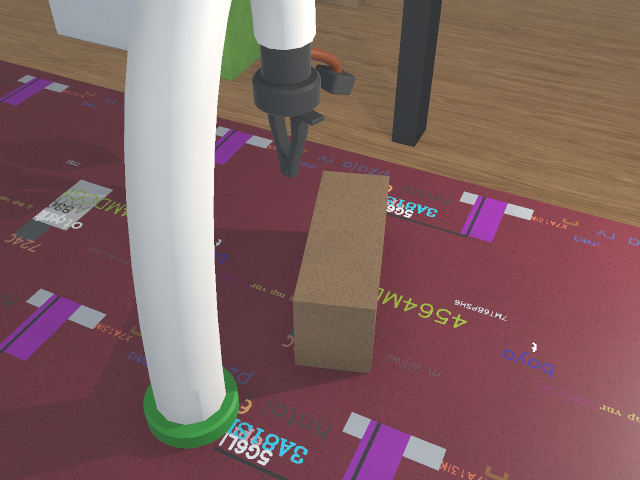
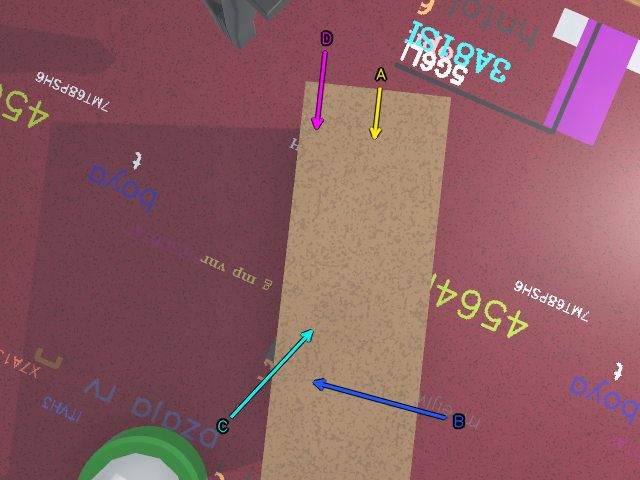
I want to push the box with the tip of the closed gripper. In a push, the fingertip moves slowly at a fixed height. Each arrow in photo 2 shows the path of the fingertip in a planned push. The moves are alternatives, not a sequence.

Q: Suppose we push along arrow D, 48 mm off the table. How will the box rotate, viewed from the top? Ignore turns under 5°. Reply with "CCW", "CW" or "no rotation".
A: no rotation

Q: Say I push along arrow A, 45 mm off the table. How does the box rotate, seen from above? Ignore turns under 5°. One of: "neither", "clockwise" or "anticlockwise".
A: neither
